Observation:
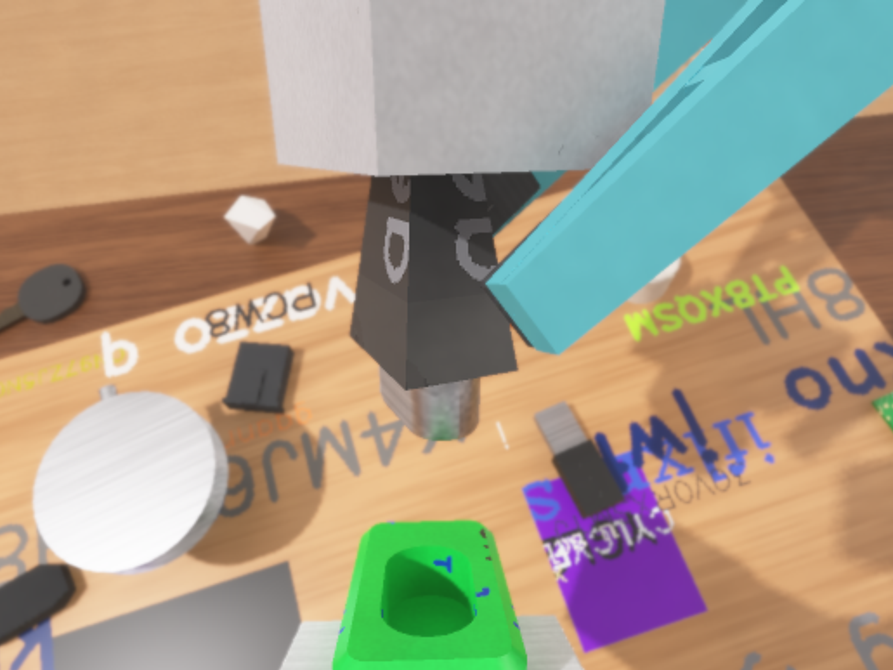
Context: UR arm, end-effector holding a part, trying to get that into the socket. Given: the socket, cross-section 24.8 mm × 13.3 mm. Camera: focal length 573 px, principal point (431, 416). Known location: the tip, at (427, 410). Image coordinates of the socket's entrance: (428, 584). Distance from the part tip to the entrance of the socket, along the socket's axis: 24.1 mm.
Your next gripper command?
Swing the part's tail end 11° to the far side, pivoting on its tip. Turn it 22° clockwise, as seen from its tail end. Move the part 9 mm to the near side. Then guide it straight in.
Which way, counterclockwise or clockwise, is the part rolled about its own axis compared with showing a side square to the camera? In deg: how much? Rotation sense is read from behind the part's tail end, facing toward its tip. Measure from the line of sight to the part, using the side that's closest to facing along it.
counterclockwise, 23°
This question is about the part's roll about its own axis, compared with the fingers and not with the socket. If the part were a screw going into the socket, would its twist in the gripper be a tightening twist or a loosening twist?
It would be a loosening twist of 2 degrees.
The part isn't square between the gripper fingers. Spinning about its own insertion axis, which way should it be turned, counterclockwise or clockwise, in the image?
clockwise
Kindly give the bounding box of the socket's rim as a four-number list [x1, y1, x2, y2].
[380, 545, 477, 636]
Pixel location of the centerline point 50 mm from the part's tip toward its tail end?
(421, 8)
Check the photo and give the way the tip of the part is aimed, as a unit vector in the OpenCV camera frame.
[0.01, 0.90, 0.43]
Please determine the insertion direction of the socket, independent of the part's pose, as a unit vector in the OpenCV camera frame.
[0.02, 0.97, 0.24]
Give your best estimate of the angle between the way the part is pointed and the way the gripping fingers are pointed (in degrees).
54°
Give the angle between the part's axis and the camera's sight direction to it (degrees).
65°
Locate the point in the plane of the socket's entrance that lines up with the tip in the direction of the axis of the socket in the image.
(430, 556)
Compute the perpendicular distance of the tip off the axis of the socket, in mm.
9 mm
